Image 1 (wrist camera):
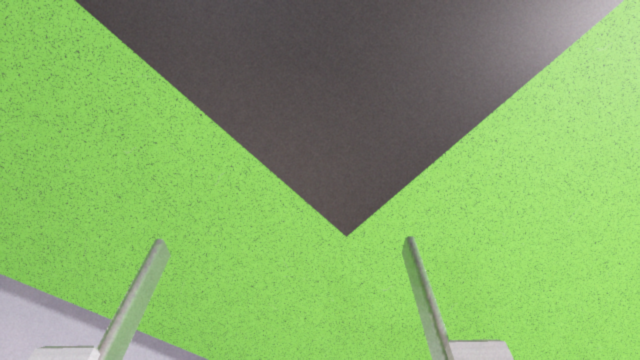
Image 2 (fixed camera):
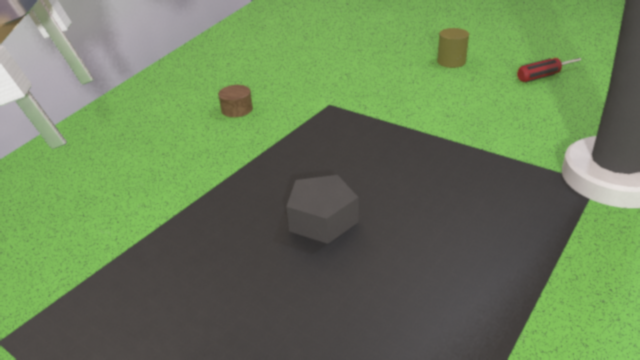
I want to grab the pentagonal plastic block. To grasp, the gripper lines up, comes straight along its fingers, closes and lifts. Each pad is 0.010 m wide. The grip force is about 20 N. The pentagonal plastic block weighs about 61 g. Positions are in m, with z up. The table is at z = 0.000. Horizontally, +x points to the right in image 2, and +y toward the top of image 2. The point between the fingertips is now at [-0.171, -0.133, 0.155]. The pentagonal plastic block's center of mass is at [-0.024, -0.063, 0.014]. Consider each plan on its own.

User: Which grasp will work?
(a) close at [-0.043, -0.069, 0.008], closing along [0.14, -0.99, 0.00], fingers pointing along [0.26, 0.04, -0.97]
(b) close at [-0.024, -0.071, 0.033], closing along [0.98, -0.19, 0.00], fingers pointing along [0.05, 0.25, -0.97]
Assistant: (a)
